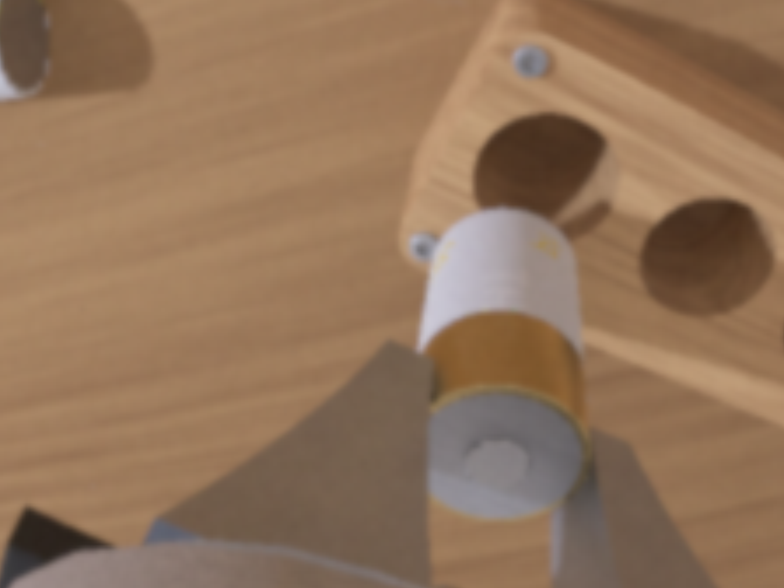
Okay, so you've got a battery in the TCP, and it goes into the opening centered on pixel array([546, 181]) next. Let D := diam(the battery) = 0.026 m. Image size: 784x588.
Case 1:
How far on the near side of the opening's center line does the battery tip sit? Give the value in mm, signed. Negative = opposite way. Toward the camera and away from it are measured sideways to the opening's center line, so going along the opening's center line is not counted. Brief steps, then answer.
Tip at (504,271), opening at (546,181)
Gap along the axis ≈ 10.7 mm
Pushed straight in, it lands at (504,241)
Its miss has a component of 59.1 px to the far side
Scale that way ≈ 4.7 px/mm
Offset = 59.1 / 4.7 = 12.6 mm
So: -12.6
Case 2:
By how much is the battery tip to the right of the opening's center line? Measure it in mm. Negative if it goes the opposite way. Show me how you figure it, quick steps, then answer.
Tip at (504,271), opening at (546,181)
Gap along the axis ≈ 10.7 mm
Pushed straight in, it lands at (504,241)
Its miss has a component of 43.9 px left
Scale that way ≈ 5.35 px/mm
Offset = 43.9 / 5.35 = 8.2 mm
So: -8.2
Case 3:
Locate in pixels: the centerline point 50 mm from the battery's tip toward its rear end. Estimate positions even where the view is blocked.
(496,459)
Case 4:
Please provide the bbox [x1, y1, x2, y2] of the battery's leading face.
[432, 208, 575, 329]
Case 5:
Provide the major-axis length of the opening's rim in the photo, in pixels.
149 px
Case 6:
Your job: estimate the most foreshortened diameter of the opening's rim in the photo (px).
132 px
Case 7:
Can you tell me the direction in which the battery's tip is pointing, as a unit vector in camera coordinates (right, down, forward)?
[0.03, -0.45, 0.89]
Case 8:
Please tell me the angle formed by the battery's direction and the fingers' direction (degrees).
2 deg
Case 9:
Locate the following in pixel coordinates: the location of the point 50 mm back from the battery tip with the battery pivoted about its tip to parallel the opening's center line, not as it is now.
(502,461)
